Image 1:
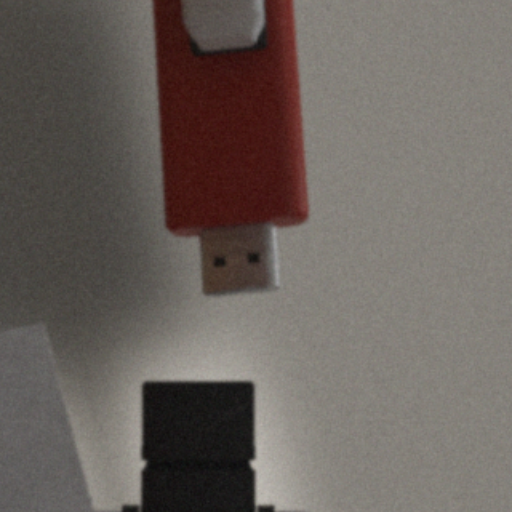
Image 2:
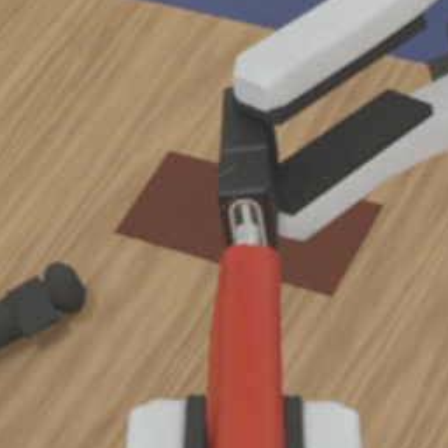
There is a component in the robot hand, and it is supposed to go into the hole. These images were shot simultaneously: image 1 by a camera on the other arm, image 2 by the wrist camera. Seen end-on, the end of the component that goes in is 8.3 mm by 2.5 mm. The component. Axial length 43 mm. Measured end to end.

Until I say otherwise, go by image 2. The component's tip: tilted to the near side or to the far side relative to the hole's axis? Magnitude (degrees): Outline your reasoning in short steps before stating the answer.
Tip at x=244, y=251
20 mm back along its center line: x=243, y=389
If it were straight, that would be at x=240, y=380
The difference has a component of 9.0 px to the far side
At about 7.82 px/mm, that's 9.0 / 7.82 = 1.2 mm
Its rear end leans asin(1.2 / 20) = 3° that way, so its tip points to the near side
=> Near side, 3°

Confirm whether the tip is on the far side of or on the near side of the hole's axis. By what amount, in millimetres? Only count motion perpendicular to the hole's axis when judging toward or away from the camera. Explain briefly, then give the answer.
Image 2: tip at x=244, y=251, hole at x=248, y=232
Image 1: tip at x=241, y=293, hole at x=198, y=382
Let g be the gap along the axis, d the offset away from image 2's camera, and s the offset to the right in image 2
s ≈ -0.4 mm
In image 2 it looks 2.0 mm out along the axis: 0.6 g + 0.8 d = 2.0
In image 1 it looks 9.4 mm out along the axis: 1.0 g - 0.01 d + 0.08 s = 9.4
Solving: g = 9.4 mm, d = -4.5 mm
=> Near side, 4.5 mm

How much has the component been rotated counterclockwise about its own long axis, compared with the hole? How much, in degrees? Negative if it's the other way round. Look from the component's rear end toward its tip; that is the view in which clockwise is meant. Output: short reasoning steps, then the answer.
Across its tip, its midline runs from x=232, y=250 to x=255, y=252
Matched to the hole, that would run from x=232, y=252 to x=255, y=250
So it's rolled about 15° clockwise
=> -15

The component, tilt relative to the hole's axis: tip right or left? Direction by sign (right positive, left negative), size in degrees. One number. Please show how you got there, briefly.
Tip at x=244, y=251
20 mm back along its center line: x=243, y=389
If it were straight, that would be at x=240, y=380
The difference has a component of 3.5 px right
At about 10.53 px/mm, that's 3.5 / 10.53 = 0.3 mm
Its rear end leans asin(0.3 / 20) = 1° that way, so its tip points left
=> -1

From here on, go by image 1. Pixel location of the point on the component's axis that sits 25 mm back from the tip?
x=226, y=63

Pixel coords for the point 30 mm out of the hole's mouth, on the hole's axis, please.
x=198, y=103

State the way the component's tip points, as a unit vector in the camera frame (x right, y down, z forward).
[0.06, 0.99, -0.15]

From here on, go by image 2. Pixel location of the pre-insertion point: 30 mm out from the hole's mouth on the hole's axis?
x=243, y=420

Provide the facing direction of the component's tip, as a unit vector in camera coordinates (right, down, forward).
[0.01, -0.59, 0.81]

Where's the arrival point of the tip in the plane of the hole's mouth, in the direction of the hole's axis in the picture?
x=246, y=200

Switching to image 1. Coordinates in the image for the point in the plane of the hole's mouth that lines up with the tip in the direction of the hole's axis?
x=242, y=382

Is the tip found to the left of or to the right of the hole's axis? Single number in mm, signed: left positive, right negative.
-4.5
